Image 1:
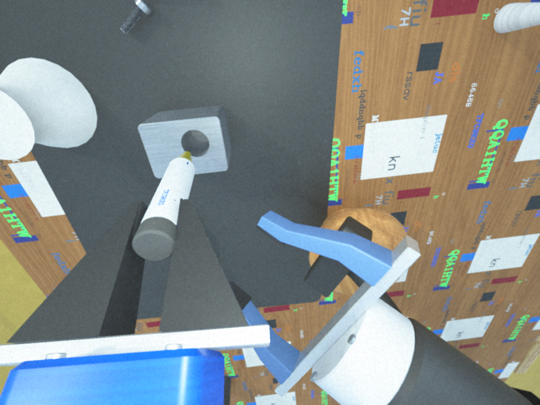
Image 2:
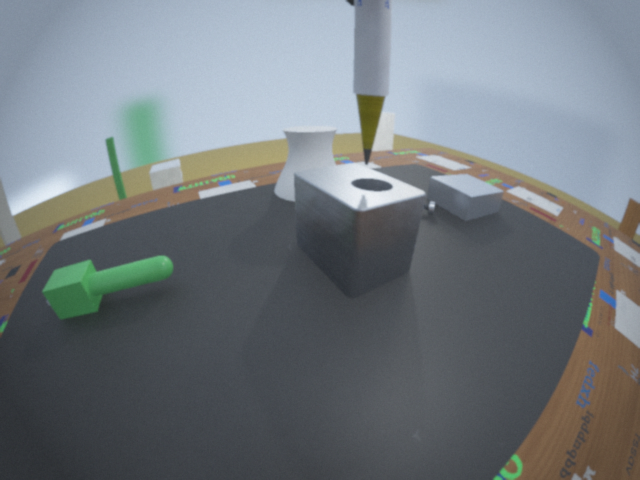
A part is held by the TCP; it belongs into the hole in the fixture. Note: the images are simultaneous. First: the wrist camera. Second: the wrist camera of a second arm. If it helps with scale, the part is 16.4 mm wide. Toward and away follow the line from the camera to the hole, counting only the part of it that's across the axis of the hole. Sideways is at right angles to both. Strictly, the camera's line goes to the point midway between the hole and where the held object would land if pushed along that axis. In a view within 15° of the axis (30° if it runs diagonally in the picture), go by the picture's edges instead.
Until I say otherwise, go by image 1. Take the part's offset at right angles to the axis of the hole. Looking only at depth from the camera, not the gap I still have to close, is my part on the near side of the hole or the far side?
It's on the far side.
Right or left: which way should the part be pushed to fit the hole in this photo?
It should be pushed to the right.
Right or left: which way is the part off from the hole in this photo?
It's off to the left.
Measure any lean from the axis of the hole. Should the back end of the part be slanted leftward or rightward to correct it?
It should be slanted leftward.
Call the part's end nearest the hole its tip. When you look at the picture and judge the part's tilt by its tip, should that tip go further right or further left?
The tip should go further right.
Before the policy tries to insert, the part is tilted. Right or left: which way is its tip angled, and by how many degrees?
Left, 4 degrees
